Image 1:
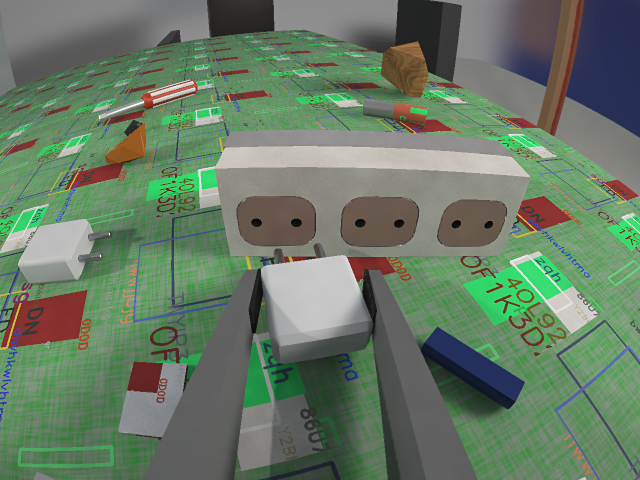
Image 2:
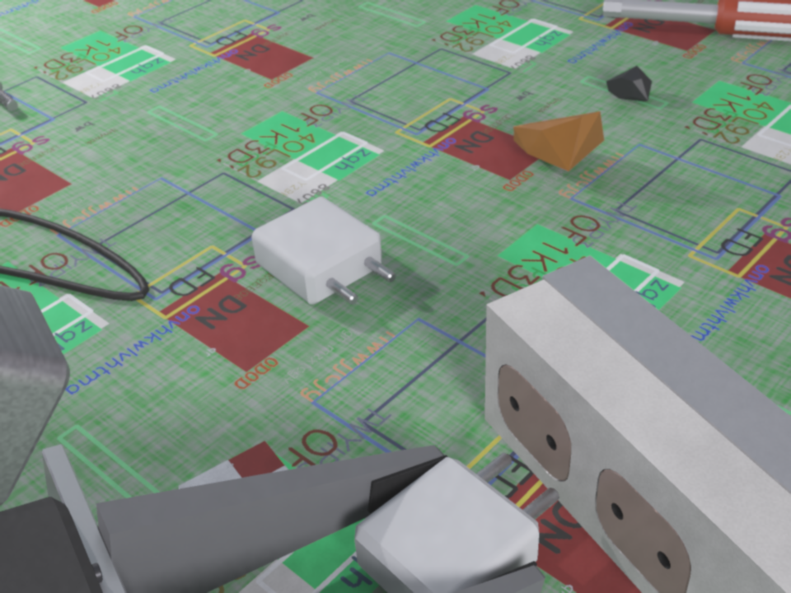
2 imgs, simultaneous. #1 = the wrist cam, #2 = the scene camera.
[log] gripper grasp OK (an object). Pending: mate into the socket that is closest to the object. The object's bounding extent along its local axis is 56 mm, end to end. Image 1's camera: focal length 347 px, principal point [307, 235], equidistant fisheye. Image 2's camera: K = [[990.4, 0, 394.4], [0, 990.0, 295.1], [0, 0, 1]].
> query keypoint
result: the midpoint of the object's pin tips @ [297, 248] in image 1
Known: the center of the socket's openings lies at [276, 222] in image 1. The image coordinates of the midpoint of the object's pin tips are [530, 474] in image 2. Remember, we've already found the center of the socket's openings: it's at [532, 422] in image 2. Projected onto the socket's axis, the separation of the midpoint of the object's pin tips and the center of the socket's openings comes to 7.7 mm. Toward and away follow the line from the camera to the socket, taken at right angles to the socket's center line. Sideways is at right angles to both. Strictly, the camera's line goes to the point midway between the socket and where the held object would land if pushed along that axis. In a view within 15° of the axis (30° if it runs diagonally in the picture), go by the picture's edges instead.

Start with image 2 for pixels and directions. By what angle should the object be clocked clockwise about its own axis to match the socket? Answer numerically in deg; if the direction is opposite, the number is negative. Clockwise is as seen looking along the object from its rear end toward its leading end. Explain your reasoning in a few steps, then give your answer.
Across its leading end, its midline runs from [502, 454] to [560, 496]
Matched to the socket, that would run from [502, 454] to [560, 496]
So it's rolled about 0°
Final answer: 0

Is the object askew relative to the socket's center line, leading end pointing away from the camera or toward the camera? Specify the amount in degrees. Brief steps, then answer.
If it were straight, the object would be seen about 66° from end-on
It's seen about 60° from end-on
Its rear end leans 66 - 60 = 6° toward the camera, so its leading end points away from the camera
Final answer: away, 6°

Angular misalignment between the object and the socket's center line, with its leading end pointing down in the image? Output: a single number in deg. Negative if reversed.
-10

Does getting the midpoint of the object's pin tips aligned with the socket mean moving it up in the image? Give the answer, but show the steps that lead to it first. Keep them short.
Leading end at [530, 474], socket at [532, 422]
Gap along the axis ≈ 7.7 mm
Pushed straight in, it lands at [551, 464]
Its miss has a component of 45.7 px down in the image
Scale that way ≈ 3.33 px/mm
Offset = 45.7 / 3.33 = 13.7 mm
Final answer: yes

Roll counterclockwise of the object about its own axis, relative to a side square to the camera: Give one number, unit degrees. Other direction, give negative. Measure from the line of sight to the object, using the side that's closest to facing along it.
28
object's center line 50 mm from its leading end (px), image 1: [320, 335]
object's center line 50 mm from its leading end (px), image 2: [409, 573]
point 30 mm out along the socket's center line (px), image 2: [450, 463]
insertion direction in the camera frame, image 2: [0.86, -0.35, 0.36]
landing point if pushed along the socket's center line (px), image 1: [298, 238]

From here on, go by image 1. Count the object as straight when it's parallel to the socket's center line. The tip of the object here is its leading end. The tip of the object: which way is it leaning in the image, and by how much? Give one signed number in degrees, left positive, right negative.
12°

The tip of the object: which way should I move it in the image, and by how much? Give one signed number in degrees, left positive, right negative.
-12°
